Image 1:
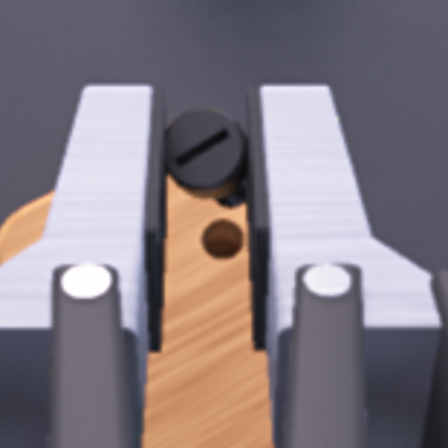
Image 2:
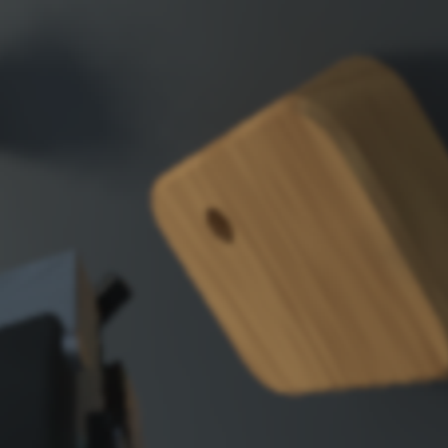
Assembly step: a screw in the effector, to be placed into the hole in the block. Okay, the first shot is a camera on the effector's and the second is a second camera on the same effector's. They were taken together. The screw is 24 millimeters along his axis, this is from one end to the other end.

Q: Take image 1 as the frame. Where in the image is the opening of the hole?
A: [222, 239]
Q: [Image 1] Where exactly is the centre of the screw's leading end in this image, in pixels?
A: [231, 190]
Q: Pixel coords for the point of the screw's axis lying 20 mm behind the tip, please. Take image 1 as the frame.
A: [207, 155]
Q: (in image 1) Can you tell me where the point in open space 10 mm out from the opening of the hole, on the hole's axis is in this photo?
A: [224, 221]
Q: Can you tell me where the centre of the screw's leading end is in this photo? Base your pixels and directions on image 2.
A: [119, 284]
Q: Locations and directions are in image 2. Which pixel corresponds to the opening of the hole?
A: [219, 225]
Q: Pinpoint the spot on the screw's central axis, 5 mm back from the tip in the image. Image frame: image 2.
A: [100, 305]
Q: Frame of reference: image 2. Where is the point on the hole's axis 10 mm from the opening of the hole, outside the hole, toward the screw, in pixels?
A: [177, 255]
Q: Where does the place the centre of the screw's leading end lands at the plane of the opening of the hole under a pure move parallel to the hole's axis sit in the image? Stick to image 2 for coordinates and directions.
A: [213, 219]
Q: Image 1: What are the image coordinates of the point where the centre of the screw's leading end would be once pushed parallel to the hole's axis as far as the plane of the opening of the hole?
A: [227, 231]
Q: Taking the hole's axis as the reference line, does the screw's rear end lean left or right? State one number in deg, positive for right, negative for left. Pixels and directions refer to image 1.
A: -10
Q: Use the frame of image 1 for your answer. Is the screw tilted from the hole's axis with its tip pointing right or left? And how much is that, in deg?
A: Right, 10 degrees
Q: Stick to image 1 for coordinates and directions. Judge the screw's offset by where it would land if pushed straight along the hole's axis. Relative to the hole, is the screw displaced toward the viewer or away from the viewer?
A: Away from the viewer
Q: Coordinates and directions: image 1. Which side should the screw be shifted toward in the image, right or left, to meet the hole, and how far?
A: Left, 0.7 mm
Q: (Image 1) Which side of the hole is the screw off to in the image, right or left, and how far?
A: Right, 0.7 mm
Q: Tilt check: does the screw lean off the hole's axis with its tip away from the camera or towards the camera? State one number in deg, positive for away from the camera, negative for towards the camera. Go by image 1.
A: 6
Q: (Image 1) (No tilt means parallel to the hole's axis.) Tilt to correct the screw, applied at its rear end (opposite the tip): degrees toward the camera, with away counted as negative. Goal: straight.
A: -6°
